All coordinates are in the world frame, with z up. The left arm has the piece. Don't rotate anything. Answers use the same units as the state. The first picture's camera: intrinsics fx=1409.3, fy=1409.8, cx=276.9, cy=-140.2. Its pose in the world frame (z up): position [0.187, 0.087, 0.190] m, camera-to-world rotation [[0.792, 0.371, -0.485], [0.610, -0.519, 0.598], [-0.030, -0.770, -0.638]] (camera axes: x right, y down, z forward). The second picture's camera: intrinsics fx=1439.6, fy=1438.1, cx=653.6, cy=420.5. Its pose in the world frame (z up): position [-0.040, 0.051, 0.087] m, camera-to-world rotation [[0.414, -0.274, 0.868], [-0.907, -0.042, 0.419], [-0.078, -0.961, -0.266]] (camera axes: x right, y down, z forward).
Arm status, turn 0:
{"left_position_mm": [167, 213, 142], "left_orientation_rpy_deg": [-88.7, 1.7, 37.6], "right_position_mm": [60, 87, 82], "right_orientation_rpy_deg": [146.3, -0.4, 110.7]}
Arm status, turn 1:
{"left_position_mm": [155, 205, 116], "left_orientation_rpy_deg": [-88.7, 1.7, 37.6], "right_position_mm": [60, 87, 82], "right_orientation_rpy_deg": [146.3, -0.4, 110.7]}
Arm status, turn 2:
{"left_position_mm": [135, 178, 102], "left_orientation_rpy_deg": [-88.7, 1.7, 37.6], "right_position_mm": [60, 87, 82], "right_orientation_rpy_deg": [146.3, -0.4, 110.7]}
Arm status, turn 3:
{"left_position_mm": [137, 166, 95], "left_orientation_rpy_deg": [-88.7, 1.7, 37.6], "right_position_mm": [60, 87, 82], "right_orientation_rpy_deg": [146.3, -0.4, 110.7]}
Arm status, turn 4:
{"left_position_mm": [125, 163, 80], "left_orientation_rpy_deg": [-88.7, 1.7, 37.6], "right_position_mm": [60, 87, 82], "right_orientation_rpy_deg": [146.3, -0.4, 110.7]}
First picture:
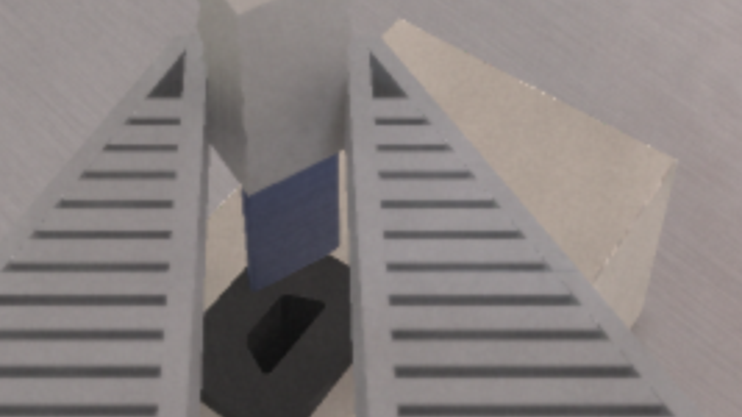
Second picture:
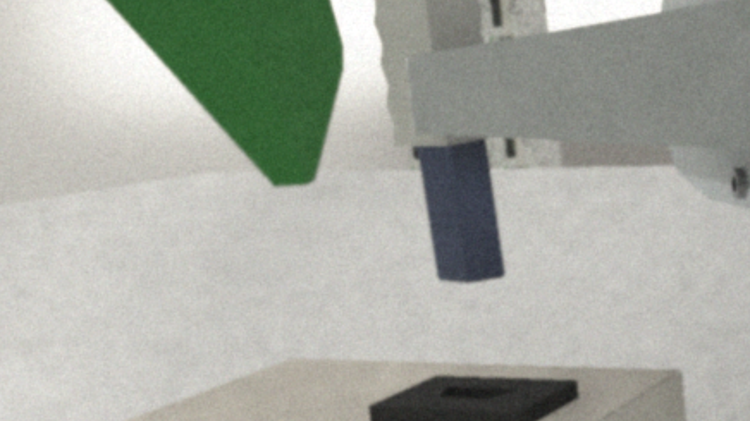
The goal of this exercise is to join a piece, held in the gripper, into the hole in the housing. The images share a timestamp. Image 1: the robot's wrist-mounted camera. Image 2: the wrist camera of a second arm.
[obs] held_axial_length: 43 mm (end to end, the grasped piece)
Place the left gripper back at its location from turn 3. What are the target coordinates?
[137, 166, 95]

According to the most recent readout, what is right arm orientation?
[146.3, -0.4, 110.7]
